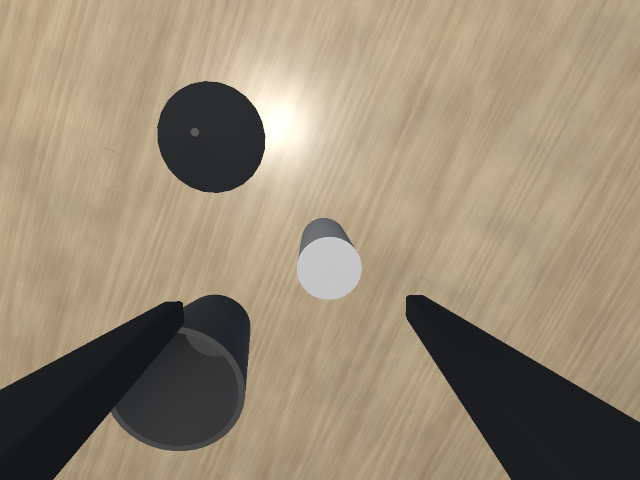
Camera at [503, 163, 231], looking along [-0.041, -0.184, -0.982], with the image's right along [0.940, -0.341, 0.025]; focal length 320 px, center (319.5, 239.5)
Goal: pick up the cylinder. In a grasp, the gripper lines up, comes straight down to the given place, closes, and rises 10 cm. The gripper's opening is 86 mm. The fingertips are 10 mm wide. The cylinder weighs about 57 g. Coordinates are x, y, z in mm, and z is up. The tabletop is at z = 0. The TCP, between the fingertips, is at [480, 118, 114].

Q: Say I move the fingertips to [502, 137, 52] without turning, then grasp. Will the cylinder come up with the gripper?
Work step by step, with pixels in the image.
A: Open fingertips: [248, 224] and [401, 221]
Their height above the table: 52 mm
Way in: clear.
The fingers overlap it by 26 mm from their tips.
They meet a corner or a slope.
That's too steep for friction to hold.
Answer: No

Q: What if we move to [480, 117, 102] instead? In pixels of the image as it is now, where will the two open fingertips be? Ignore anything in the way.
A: [195, 301] and [398, 296]
